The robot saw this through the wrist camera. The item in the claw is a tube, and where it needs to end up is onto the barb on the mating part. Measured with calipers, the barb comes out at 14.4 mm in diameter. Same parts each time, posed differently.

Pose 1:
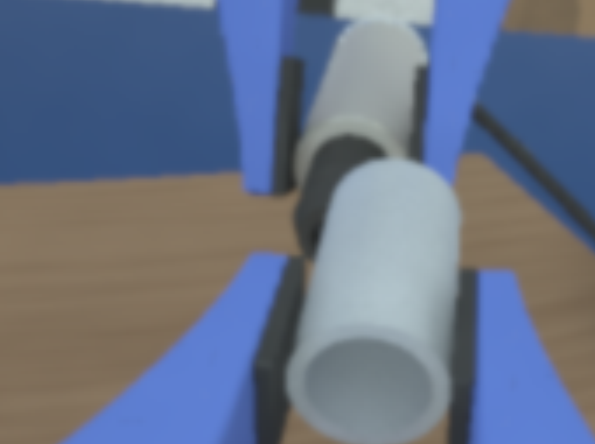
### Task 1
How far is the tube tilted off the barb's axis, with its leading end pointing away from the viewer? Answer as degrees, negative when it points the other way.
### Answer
-2
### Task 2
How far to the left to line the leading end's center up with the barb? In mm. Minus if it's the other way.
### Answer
+8.1
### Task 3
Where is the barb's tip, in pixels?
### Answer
(333, 239)
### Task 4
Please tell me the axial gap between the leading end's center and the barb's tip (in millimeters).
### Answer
3.2 mm

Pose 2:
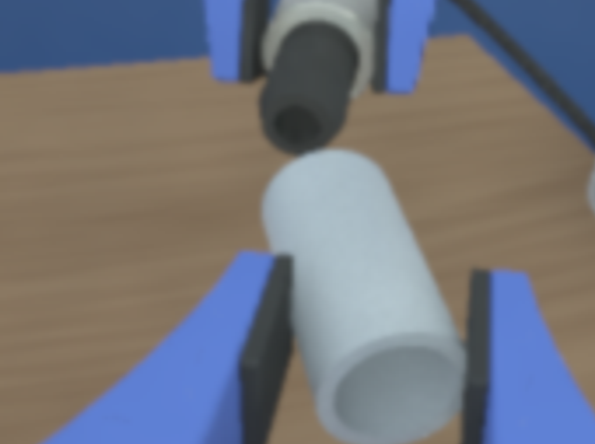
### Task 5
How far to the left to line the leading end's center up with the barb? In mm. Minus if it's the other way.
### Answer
+7.3
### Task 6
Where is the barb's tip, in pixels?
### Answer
(296, 125)
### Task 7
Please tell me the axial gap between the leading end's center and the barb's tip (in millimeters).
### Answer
13.2 mm
